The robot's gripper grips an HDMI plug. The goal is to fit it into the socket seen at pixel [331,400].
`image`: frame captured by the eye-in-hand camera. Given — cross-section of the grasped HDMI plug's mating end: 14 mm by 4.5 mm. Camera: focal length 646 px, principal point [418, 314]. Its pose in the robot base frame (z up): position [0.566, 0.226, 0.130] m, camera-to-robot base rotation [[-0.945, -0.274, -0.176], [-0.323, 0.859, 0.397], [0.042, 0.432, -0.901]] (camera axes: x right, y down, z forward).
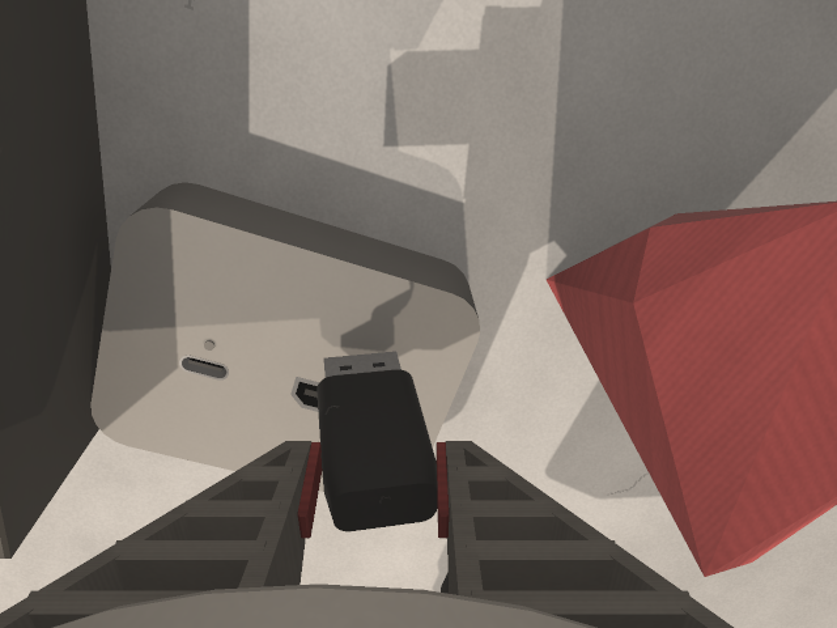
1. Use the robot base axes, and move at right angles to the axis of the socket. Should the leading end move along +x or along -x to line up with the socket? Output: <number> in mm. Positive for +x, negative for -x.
3

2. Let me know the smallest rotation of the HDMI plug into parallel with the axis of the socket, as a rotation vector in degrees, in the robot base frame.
[2, 9, 0]

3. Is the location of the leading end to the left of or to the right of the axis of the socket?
Right

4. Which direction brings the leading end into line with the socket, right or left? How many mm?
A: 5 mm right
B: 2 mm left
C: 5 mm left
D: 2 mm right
C

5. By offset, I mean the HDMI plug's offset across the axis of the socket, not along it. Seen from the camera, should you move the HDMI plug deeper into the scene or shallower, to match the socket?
Deeper

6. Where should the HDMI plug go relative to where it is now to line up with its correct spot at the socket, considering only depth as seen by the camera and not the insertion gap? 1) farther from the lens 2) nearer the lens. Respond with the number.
1

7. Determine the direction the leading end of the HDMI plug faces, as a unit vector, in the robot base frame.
[0.15, -0.03, -0.99]

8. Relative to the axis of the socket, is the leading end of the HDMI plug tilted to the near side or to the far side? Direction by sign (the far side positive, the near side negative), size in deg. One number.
-3

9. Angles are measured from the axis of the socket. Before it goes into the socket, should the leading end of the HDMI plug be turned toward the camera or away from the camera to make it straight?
away

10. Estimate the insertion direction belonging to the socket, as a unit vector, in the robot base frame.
[0.00, 0.00, -1.00]

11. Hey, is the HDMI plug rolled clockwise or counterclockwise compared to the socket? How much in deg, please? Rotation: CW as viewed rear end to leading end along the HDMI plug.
19° counterclockwise

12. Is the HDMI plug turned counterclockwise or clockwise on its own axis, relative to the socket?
Counterclockwise

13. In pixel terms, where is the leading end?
[360, 363]

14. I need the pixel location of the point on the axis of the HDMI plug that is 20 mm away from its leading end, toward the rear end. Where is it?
[372, 430]

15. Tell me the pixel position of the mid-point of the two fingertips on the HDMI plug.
[379, 453]

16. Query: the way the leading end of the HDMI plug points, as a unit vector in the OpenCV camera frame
[-0.17, -0.50, 0.85]

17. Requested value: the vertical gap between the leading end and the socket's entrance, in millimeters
3

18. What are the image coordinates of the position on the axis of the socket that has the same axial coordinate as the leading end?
[329, 409]

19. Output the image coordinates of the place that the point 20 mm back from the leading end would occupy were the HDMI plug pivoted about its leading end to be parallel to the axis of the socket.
[356, 423]

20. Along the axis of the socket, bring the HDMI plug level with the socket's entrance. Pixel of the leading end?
[361, 355]
